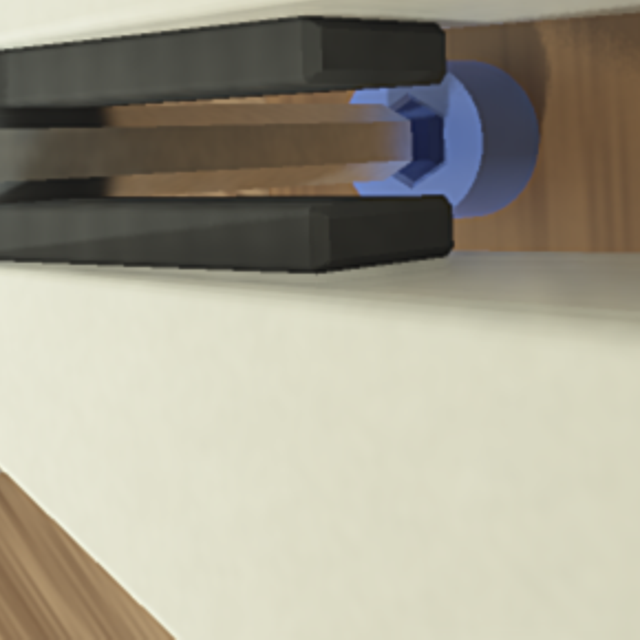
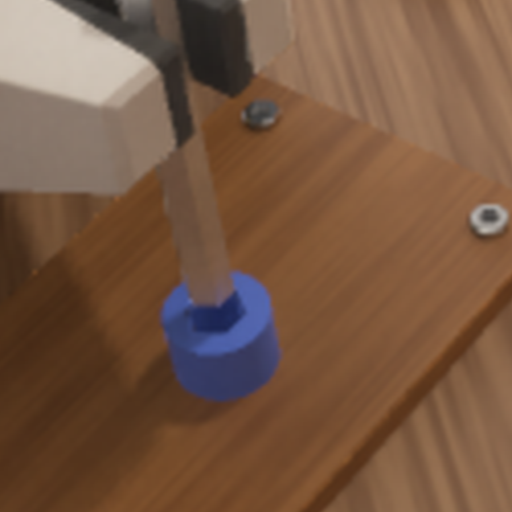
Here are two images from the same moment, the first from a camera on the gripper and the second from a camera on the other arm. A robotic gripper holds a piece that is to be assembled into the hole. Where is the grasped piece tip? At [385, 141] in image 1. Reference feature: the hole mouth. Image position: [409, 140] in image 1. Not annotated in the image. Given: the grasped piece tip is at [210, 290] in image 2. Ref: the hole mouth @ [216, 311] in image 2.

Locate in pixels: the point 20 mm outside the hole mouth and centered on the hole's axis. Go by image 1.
[188, 148]
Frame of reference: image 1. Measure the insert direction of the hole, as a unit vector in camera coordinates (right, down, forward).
[0.73, -0.01, 0.69]
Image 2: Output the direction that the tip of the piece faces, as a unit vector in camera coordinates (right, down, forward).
[0.05, 0.71, 0.71]
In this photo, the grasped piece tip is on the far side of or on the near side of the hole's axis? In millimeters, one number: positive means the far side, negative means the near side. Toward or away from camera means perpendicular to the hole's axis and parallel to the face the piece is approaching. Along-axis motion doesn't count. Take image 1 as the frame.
-0.1
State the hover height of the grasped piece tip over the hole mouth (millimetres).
2.7 mm
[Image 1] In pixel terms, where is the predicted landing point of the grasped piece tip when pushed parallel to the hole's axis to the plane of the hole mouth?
[411, 140]
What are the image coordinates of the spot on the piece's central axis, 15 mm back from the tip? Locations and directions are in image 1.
[219, 147]
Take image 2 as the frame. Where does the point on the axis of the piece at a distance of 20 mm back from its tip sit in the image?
[172, 123]
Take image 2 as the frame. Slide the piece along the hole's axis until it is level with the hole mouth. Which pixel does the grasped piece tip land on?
[214, 311]
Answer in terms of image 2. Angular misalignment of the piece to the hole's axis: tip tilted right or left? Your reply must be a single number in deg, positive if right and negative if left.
0
